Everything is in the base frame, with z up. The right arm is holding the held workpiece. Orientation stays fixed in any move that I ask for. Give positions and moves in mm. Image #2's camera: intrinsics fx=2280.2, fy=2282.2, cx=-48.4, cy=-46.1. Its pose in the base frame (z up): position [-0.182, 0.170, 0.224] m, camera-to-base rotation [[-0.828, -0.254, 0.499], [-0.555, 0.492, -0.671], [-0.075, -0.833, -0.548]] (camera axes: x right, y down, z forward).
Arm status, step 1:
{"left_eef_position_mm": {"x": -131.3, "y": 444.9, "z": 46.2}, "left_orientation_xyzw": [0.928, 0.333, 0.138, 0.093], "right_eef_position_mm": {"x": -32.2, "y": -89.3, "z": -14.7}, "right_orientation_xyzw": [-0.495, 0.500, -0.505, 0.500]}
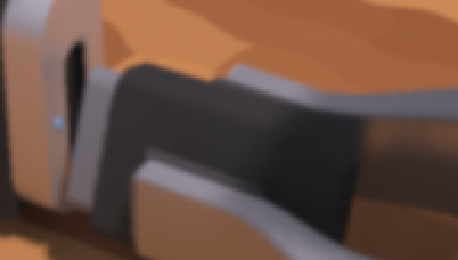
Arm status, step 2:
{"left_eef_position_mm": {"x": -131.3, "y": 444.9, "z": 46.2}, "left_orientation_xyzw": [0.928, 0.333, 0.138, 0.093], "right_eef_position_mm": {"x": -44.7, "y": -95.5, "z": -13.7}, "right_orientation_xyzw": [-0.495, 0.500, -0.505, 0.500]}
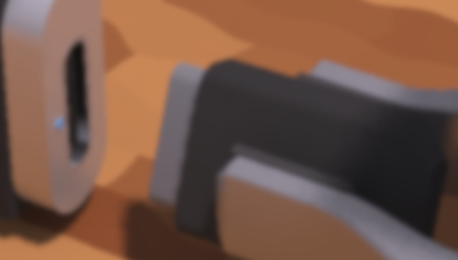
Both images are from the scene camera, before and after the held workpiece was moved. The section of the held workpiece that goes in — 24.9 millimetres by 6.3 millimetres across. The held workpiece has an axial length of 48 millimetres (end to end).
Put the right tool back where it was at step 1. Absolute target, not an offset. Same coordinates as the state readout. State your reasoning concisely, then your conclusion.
Now at {"x": -44.7, "y": -95.5, "z": -13.7}
Move by {"x": 12.5, "y": 6.2, "z": -1.0}
x: -44.7 + 12.5 = -32.2
y: -95.5 + 6.2 = -89.3
z: -13.7 - 1.0 = -14.7
=> {"x": -32.2, "y": -89.3, "z": -14.7}
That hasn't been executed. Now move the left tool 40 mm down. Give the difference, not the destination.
{"x": 0.0, "y": 0.0, "z": -40.0}
